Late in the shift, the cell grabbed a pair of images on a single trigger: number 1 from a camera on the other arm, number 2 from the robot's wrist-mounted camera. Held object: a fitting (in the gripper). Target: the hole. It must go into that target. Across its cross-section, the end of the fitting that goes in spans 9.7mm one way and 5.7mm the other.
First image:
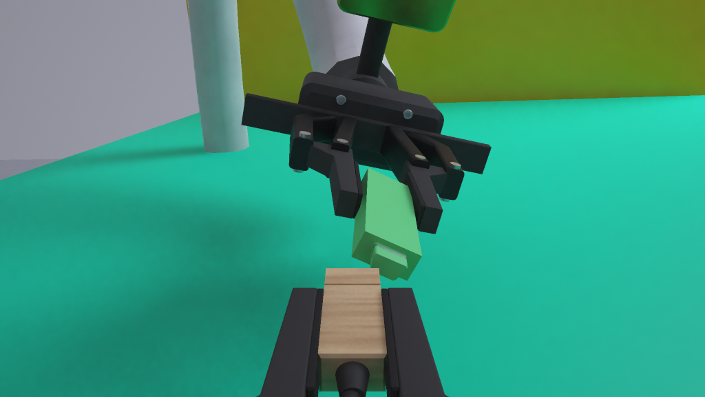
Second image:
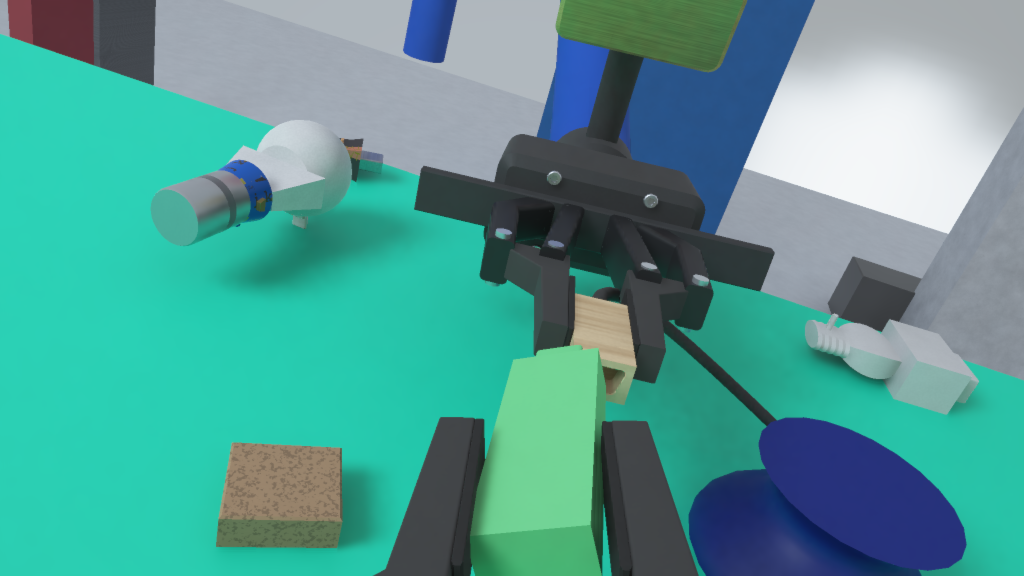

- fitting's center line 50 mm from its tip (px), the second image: (539, 513)
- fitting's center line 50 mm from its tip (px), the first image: (384, 196)
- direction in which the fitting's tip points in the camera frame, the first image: [-0.04, 0.38, -0.92]
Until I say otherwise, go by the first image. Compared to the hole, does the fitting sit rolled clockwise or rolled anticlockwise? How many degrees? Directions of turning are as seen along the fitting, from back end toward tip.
anticlockwise, 25°
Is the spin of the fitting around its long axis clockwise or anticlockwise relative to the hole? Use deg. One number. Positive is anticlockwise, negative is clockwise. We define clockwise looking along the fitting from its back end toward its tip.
25
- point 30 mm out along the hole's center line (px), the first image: (352, 233)
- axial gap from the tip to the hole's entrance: 2.0 mm
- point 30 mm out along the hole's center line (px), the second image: (603, 462)
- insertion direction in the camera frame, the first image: [0.00, 0.38, -0.92]
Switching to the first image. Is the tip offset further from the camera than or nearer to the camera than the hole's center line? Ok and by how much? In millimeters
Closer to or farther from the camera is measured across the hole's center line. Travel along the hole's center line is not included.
nearer, 3.0 mm
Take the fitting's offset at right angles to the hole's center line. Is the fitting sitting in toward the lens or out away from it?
in
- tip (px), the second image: (561, 358)
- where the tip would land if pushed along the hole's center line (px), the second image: (561, 354)
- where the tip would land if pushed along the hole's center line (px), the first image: (387, 272)
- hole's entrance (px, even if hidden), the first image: (352, 284)
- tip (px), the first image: (387, 268)
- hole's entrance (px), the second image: (599, 378)
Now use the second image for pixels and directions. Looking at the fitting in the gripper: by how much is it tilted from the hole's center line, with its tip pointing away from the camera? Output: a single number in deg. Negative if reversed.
1
